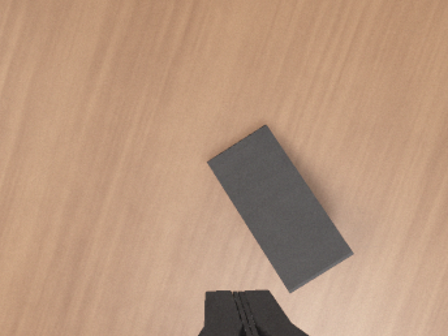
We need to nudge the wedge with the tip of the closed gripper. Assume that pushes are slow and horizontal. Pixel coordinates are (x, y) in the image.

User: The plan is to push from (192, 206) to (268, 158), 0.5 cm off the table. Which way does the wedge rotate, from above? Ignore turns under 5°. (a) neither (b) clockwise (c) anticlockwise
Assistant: b
